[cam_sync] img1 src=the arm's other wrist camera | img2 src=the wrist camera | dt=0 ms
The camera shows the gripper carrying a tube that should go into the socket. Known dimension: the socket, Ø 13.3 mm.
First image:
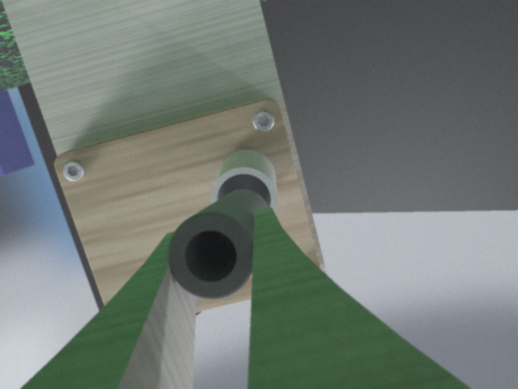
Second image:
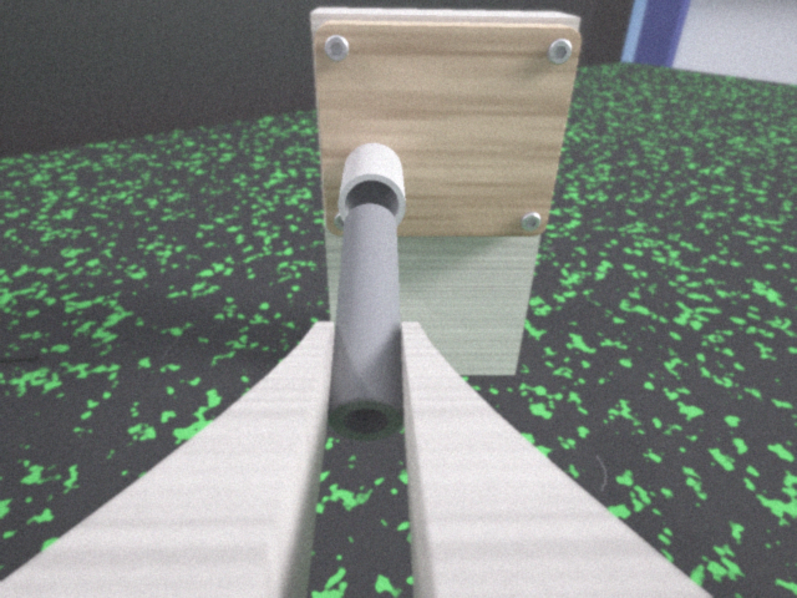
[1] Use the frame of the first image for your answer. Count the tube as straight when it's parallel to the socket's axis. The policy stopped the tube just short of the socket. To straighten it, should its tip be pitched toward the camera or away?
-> Its tip should be pitched toward the camera.

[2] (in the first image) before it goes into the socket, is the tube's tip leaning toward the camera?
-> no

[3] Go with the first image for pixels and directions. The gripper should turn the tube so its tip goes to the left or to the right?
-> So the tip goes to the left.

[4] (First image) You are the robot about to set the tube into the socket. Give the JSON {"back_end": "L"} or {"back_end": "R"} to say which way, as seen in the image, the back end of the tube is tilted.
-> {"back_end": "L"}

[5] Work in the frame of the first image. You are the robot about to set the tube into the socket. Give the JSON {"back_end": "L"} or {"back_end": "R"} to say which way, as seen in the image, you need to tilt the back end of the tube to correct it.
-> {"back_end": "R"}
